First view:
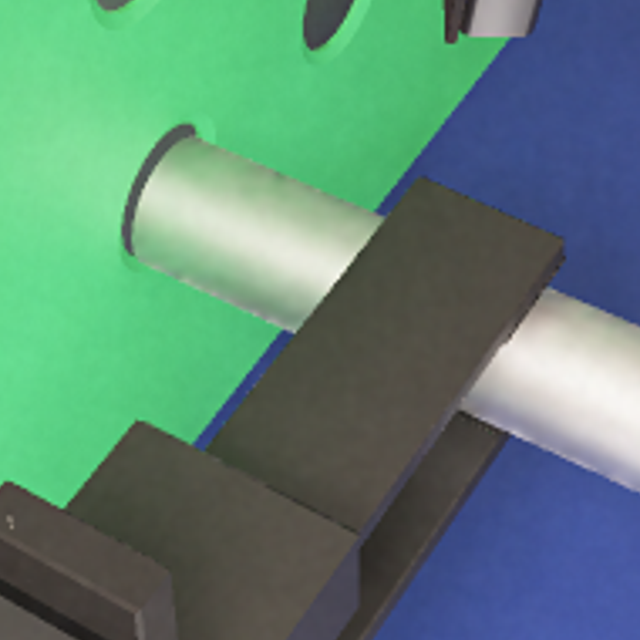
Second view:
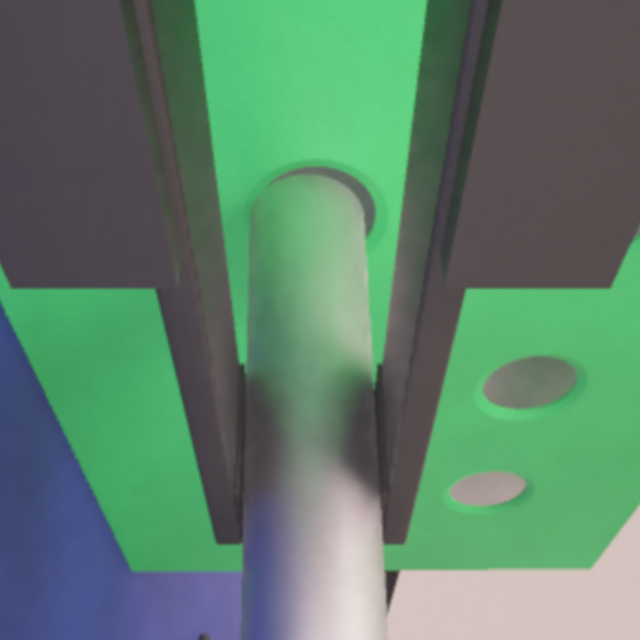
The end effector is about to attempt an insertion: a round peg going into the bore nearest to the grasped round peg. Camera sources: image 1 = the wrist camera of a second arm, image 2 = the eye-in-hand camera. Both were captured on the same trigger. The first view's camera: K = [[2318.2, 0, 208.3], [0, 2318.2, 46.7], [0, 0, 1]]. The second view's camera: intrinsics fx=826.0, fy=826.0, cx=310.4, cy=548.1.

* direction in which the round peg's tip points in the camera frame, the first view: [-0.84, -0.34, 0.42]

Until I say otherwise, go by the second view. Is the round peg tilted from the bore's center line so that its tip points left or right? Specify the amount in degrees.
0.6° left
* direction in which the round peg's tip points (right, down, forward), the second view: [-0.02, -0.91, 0.42]
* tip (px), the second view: (306, 222)
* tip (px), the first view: (170, 200)
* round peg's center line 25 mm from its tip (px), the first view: (323, 268)
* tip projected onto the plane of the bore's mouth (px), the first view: (169, 199)
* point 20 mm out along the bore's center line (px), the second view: (316, 313)
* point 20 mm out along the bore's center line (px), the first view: (289, 248)
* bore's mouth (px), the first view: (168, 192)
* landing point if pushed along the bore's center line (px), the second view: (306, 220)
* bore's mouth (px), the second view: (315, 220)
